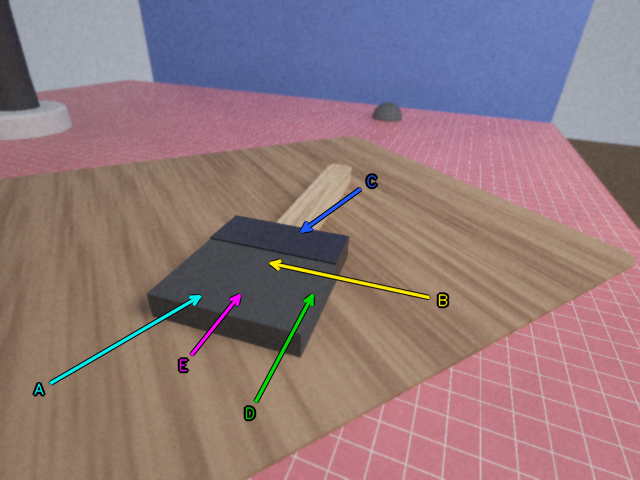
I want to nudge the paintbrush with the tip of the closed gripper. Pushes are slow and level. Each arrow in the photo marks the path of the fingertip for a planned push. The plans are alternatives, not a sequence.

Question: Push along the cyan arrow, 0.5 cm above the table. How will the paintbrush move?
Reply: It slides along with almost no turn.

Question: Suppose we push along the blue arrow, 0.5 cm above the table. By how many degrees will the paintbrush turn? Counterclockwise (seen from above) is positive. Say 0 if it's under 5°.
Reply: 12

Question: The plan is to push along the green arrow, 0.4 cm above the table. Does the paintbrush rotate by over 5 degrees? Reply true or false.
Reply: true
